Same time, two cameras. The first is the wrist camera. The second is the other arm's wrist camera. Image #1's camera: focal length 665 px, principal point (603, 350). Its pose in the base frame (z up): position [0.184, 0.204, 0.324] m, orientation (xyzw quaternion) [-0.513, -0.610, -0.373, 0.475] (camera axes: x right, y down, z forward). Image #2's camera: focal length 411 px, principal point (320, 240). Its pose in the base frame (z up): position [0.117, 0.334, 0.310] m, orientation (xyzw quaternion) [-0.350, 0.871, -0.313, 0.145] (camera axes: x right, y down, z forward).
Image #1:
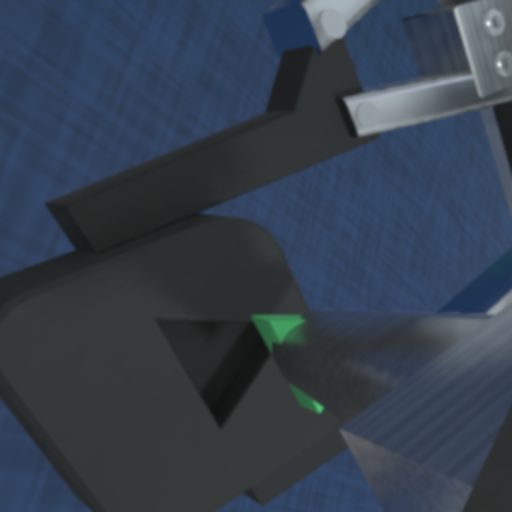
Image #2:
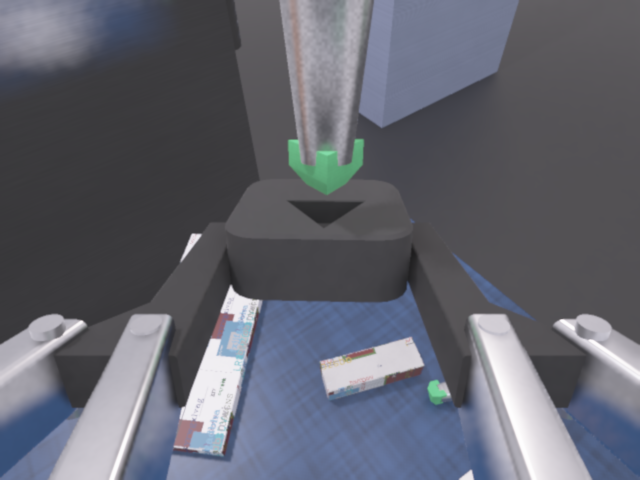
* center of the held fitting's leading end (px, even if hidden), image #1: (291, 341)
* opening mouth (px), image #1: (226, 358)
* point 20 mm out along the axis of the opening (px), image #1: (291, 383)
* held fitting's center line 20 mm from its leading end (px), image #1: (365, 365)
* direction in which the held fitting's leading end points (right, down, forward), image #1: [-0.79, -0.17, 0.59]
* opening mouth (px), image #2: (325, 208)
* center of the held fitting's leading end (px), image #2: (326, 187)
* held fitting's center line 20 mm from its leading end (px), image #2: (326, 88)
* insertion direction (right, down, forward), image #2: [0.00, 0.90, 0.43]
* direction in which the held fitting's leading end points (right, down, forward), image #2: [0.00, 0.90, 0.43]
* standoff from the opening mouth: 8 mm
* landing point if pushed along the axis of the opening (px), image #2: (326, 220)
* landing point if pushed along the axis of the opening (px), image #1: (267, 333)

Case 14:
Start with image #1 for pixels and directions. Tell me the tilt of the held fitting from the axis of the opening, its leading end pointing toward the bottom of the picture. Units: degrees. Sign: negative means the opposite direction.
-0.2

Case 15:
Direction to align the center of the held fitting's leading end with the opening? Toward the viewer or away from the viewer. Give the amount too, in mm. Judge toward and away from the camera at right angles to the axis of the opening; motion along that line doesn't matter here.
4 mm toward

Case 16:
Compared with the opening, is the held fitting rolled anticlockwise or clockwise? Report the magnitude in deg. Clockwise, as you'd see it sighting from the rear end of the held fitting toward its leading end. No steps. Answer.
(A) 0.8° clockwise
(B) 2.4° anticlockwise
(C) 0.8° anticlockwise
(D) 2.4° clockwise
B

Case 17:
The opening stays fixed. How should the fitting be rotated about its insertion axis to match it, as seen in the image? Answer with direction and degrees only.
clockwise 2.4 degrees
